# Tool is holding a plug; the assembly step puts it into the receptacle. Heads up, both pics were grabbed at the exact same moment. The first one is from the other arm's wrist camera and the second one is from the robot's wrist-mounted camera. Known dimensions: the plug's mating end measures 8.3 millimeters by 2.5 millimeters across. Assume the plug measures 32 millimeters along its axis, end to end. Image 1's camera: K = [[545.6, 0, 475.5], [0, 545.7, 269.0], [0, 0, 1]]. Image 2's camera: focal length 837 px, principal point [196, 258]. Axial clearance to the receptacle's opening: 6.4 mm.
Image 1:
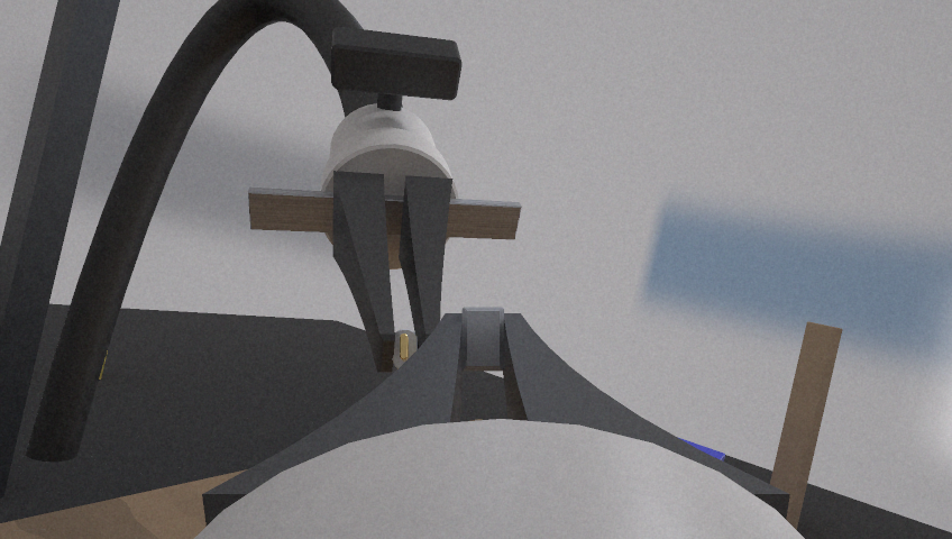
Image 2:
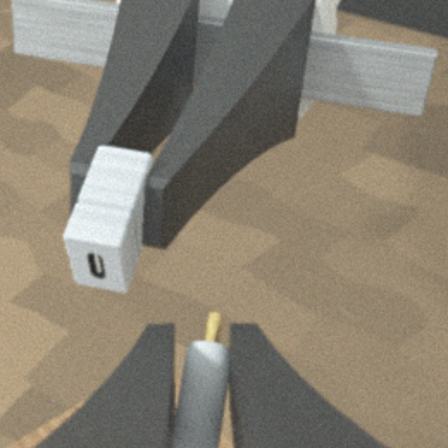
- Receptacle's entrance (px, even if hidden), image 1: [482, 342]
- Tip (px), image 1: [403, 346]
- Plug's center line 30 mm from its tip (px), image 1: [408, 356]
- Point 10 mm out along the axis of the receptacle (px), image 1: [481, 344]
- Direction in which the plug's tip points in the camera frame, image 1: [0.07, -0.27, -0.96]
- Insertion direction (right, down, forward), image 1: [0.00, -0.18, -0.98]
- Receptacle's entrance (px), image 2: [96, 266]
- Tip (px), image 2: [215, 320]
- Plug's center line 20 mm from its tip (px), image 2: [198, 424]
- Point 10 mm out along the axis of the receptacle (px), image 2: [80, 309]
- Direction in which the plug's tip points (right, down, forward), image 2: [0.16, -0.87, 0.47]
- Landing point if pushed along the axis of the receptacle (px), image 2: [222, 292]
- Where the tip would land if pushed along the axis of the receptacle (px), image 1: [400, 345]

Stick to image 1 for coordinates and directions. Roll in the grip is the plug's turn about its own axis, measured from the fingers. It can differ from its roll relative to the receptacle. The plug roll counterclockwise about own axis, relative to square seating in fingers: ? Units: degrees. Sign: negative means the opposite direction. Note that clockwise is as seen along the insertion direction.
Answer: 0

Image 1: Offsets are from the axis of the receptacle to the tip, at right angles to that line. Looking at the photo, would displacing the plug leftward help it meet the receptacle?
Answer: No

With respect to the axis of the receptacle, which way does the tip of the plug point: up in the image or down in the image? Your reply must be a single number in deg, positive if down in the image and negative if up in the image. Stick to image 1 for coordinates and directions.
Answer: -5

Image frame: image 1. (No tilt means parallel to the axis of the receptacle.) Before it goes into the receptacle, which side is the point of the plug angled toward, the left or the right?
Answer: It's angled toward the right.

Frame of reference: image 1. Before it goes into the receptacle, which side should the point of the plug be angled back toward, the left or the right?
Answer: It should be angled back toward the left.

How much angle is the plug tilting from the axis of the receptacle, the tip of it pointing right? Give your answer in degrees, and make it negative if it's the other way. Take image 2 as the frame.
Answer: -5

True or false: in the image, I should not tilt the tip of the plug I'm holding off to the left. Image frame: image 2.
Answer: True
